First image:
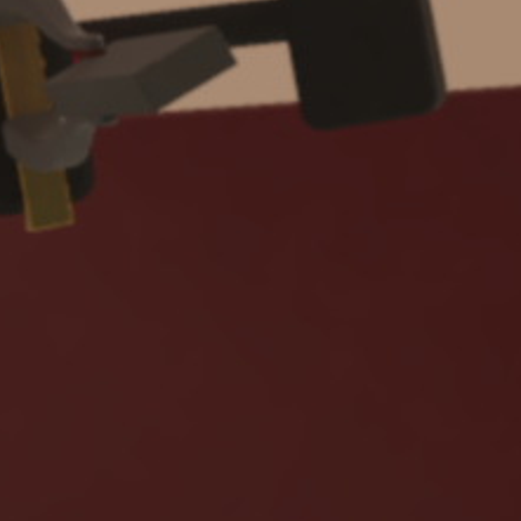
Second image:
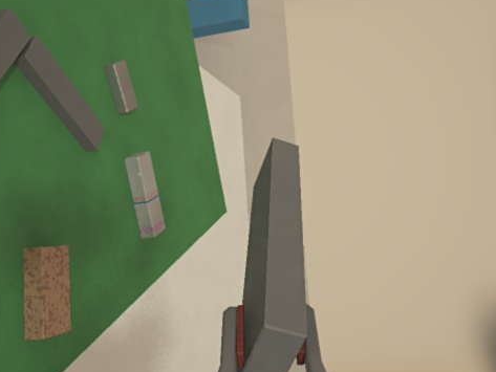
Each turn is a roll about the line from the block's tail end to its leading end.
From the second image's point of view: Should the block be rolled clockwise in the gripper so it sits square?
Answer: no
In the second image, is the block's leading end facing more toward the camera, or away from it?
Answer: away
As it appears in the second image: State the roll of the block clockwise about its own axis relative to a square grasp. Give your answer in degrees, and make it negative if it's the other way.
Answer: +19
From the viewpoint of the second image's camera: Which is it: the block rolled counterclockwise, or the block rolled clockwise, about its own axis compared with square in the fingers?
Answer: clockwise
